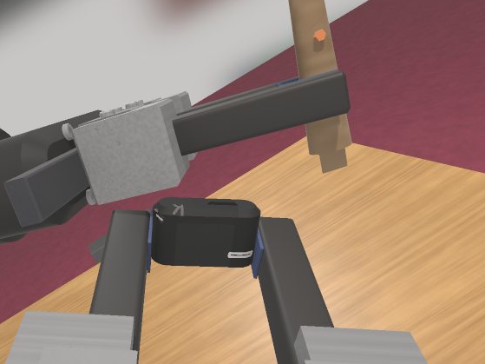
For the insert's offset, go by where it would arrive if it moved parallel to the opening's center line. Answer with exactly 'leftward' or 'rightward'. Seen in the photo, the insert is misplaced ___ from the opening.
rightward
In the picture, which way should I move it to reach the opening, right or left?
left
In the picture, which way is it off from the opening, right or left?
right
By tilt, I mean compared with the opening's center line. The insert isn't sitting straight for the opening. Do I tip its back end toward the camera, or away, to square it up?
Toward
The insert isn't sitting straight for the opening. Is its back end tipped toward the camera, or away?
Away
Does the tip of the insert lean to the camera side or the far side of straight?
It leans to the camera side, by 3°.
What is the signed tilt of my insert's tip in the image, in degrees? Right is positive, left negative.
21°
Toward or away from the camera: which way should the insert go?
Toward the camera
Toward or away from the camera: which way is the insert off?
Away from the camera
